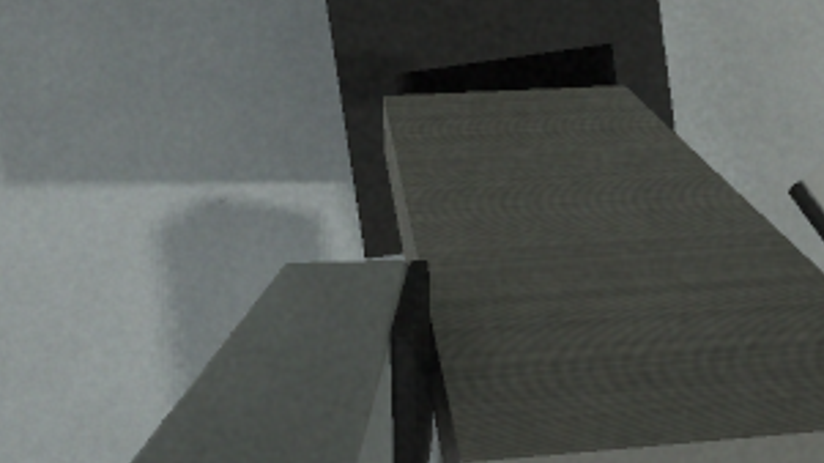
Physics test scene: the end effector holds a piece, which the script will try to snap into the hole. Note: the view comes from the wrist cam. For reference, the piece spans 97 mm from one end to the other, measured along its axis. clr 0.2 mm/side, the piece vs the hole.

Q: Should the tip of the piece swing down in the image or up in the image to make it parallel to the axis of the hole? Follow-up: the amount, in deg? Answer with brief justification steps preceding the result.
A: Tip at [505, 117]
50 mm back along its center line: [577, 240]
If it were straight, that would be at [523, 213]
The difference has a component of 29.0 px down in the image
At about 10.79 px/mm, that's 29.0 / 10.79 = 2.7 mm
Its back end leans asin(2.7 / 50) = 3° that way, so its tip points up in the image
Answer: down, 3°
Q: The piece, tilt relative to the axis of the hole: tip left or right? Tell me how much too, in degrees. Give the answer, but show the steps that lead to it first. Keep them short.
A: Tip at [505, 117]
50 mm back along its center line: [577, 240]
If it were straight, that would be at [523, 213]
The difference has a component of 54.7 px right
At about 10.98 px/mm, that's 54.7 / 10.98 = 5.0 mm
Its back end leans asin(5.0 / 50) = 6° that way, so its tip points left
Answer: left, 6°
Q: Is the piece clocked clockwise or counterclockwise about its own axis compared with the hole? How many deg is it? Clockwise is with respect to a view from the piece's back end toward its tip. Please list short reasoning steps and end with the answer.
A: Across its tip, its midline runs from [383, 122] to [624, 111]
Matched to the hole, that would run from [384, 137] to [623, 97]
So it's rolled about 7° clockwise
Answer: clockwise, 7°
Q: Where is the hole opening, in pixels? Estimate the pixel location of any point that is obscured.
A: [507, 83]
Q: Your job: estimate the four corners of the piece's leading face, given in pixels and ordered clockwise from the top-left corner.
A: [382, 95], [624, 85], [624, 137], [384, 149]
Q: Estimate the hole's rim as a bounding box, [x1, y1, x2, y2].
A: [394, 43, 618, 124]
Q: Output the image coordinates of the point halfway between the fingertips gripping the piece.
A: [655, 342]
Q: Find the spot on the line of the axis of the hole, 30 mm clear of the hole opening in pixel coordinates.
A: [515, 121]
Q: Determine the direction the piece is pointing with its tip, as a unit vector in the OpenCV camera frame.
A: [-0.17, -0.15, 0.97]
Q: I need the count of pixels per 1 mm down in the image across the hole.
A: 7.0
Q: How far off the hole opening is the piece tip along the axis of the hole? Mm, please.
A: Hard to tell when looking along the axis: roughly 8 to 29 mm. A look from the side would settle it.
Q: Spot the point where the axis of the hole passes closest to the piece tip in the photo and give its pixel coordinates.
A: [513, 110]
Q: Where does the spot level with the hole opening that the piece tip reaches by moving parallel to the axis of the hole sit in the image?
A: [500, 90]
